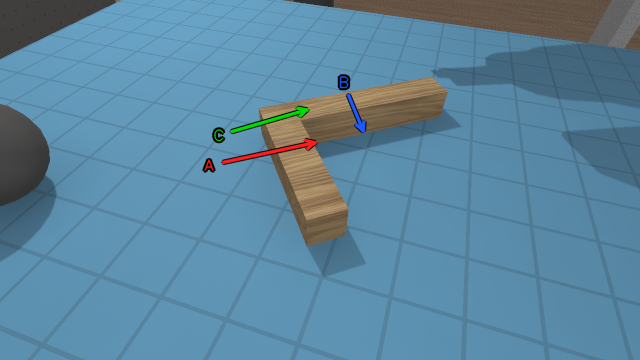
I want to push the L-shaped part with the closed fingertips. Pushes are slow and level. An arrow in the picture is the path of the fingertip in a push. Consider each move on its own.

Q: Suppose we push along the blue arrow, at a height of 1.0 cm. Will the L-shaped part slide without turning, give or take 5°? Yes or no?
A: No

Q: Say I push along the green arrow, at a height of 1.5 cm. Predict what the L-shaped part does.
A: It slides, and turns clockwise by about 20° (seen from above).
